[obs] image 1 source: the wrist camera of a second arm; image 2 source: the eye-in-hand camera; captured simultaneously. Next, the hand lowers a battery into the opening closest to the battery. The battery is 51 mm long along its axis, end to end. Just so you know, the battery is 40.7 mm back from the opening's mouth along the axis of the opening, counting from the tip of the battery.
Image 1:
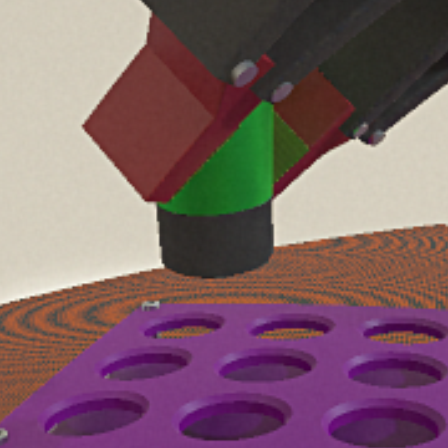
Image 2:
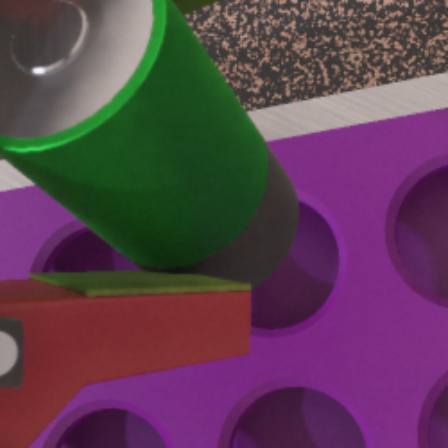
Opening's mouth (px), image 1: [231, 415]
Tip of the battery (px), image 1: [217, 254]
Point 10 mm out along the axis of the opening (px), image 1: [228, 377]
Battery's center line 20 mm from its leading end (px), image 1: [212, 173]
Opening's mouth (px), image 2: [270, 259]
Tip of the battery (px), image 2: [218, 222]
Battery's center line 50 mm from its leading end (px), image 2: [53, 41]
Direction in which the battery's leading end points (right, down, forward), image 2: [0.36, 0.43, 0.83]
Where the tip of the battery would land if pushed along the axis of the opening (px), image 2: [275, 260]
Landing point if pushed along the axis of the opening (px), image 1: [227, 414]

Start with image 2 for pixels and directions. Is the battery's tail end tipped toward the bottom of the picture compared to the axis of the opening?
No

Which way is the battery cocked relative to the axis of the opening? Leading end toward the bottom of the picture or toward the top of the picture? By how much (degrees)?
Down, 13 deg
